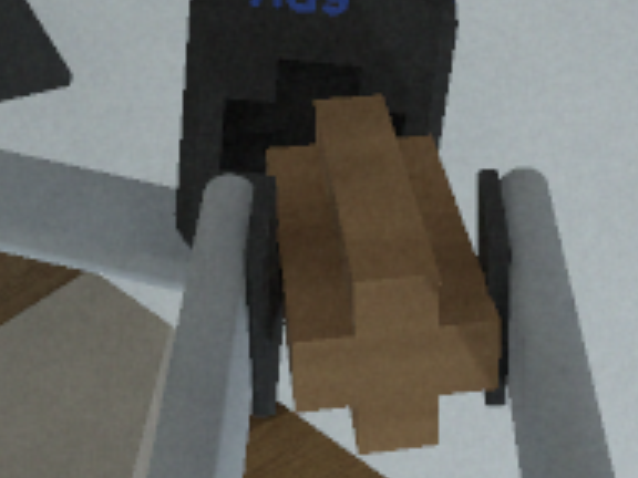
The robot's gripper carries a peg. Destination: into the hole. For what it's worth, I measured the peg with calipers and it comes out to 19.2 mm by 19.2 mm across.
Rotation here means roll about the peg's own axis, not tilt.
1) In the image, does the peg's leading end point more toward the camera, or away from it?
Away
